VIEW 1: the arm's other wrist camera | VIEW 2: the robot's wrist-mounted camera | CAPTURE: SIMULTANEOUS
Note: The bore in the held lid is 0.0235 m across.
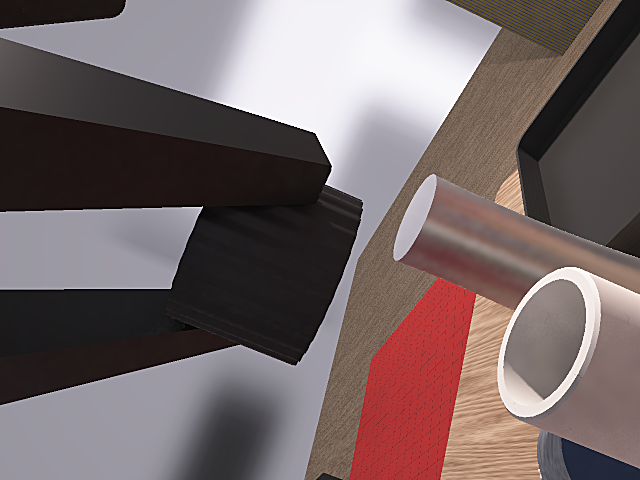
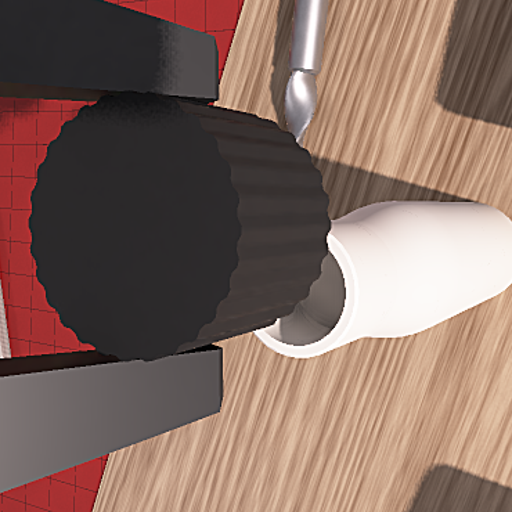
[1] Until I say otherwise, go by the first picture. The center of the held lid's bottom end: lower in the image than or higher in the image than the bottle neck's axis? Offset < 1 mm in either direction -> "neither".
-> Lower
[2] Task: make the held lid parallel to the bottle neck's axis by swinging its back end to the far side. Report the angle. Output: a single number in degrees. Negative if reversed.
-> 0
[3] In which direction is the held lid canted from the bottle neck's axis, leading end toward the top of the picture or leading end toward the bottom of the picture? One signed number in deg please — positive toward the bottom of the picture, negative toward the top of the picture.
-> 0
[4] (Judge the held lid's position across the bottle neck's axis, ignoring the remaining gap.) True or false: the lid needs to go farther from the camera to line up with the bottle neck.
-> False
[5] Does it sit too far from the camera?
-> Yes.
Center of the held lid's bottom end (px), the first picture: (326,281)
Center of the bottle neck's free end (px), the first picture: (540,340)
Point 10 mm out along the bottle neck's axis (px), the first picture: (477,313)
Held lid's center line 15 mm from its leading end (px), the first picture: (237,244)
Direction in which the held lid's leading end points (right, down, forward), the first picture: [0.92, 0.39, 0.10]
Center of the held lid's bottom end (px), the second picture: (231,222)
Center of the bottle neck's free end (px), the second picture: (294,289)
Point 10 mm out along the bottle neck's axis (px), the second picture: (264,296)
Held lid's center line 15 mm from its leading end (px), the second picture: (157,225)
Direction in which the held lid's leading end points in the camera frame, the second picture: [0.48, -0.01, 0.88]
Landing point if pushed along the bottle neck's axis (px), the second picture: (328,218)
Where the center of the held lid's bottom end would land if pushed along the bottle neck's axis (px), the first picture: (492,350)
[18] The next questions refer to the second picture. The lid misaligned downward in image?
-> No
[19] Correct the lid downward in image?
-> Yes
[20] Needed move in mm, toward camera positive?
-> -8 mm
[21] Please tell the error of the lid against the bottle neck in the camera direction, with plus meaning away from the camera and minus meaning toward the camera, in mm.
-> -8 mm
